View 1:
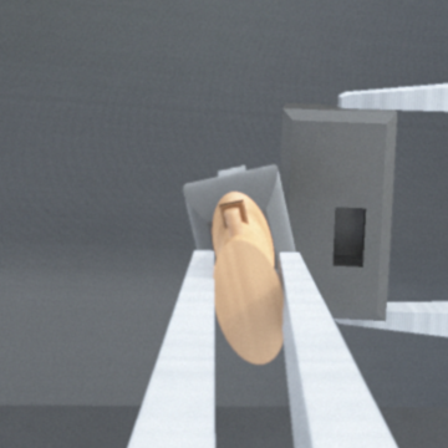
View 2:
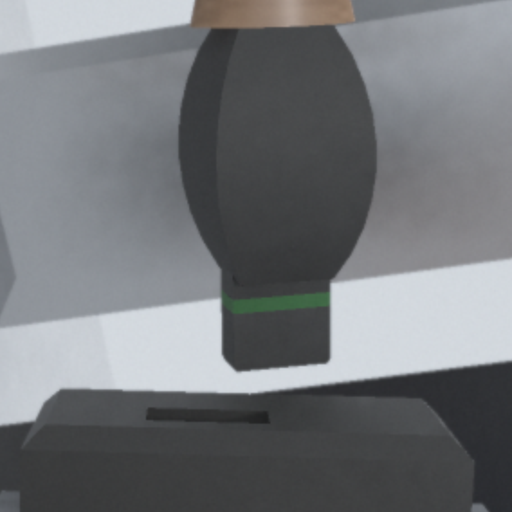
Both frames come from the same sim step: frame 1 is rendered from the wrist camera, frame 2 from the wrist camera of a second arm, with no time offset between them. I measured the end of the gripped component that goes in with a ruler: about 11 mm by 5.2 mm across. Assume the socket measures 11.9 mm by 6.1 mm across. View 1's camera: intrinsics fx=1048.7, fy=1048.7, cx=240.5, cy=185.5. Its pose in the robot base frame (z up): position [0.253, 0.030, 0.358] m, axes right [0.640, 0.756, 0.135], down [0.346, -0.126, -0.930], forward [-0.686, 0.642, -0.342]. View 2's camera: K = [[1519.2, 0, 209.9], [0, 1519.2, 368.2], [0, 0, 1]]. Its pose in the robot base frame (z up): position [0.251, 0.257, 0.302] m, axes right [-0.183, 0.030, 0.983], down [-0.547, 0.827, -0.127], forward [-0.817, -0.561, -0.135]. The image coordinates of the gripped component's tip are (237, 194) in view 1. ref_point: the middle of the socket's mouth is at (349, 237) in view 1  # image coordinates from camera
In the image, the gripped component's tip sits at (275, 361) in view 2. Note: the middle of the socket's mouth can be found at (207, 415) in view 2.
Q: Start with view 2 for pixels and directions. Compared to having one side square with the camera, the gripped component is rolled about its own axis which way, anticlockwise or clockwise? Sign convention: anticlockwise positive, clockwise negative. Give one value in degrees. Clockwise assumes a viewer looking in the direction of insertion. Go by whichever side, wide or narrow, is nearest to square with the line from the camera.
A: 16.8
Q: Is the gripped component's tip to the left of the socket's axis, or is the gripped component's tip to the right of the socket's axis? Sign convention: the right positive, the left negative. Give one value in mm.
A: 6.9
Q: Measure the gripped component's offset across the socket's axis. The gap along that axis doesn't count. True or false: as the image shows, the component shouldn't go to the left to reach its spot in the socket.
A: False
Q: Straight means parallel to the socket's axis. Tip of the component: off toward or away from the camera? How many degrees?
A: Away, 6.8°
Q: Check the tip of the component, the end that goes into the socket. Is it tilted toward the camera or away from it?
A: Away from it
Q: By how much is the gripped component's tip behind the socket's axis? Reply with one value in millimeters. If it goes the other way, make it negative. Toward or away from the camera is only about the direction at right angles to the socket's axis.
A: 22.5
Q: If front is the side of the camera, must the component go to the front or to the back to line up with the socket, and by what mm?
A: To the front, 22.5 mm.
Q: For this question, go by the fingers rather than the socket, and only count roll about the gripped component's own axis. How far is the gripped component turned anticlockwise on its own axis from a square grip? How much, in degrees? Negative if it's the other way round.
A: 14.0
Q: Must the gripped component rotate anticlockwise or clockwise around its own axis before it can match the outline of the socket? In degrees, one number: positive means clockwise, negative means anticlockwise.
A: 14.0
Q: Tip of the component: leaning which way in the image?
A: Right
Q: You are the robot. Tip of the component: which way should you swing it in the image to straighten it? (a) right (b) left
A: b
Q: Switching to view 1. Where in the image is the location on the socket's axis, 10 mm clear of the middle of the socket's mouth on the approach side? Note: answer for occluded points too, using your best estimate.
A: (350, 248)
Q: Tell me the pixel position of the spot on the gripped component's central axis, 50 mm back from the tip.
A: (245, 268)
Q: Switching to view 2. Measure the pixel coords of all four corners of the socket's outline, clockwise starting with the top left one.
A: (147, 407), (267, 411), (270, 423), (145, 420)
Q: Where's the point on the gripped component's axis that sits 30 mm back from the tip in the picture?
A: (273, 90)
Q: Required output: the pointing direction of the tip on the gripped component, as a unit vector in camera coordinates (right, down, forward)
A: [0.02, 0.96, 0.29]
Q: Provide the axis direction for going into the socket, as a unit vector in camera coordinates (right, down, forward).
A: [-0.03, 0.98, 0.17]
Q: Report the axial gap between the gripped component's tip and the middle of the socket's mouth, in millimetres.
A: 1.7 mm
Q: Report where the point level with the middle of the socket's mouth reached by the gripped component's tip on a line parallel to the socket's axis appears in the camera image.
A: (275, 377)
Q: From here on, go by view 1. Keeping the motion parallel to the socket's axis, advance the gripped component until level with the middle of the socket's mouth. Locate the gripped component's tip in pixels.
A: (238, 193)
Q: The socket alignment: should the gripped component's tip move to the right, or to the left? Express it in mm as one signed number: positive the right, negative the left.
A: 21.9
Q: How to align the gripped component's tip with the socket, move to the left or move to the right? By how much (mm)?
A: right, 21.9 mm
